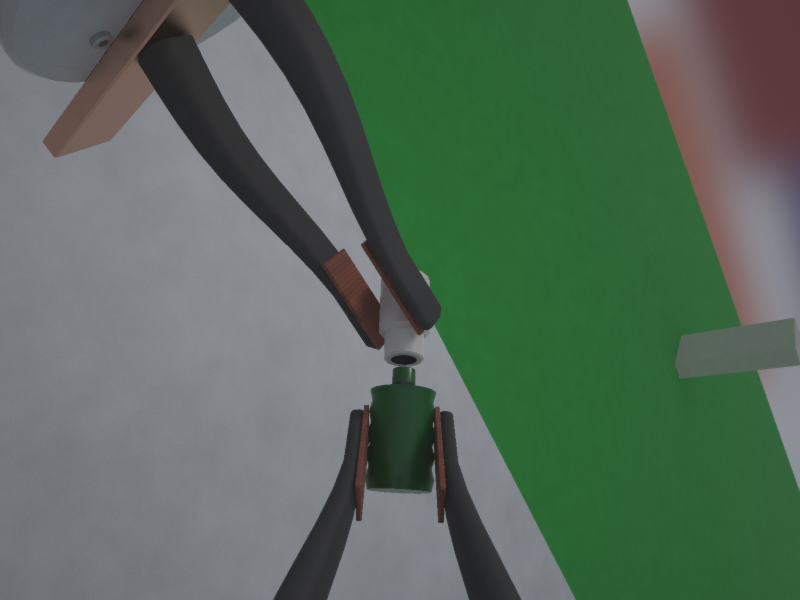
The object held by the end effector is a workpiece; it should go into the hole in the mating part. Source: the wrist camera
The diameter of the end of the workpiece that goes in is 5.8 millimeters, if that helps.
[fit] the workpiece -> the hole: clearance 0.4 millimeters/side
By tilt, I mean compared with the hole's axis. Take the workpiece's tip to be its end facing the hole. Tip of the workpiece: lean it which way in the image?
Left
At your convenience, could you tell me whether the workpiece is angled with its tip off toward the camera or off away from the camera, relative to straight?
Toward
